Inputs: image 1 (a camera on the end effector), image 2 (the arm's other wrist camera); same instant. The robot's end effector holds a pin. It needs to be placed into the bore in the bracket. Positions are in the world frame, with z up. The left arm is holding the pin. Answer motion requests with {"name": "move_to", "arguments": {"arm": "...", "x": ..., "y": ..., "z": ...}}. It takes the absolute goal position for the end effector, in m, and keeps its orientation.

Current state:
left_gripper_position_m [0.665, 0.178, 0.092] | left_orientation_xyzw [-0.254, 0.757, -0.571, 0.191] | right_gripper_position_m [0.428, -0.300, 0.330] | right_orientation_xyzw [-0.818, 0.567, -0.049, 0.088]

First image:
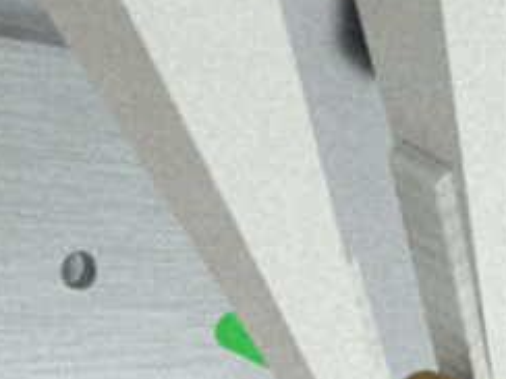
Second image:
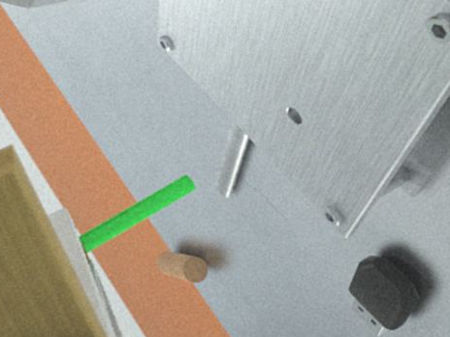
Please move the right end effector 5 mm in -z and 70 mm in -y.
{"name": "move_to", "arguments": {"arm": "right", "x": 0.428, "y": -0.370, "z": 0.325}}
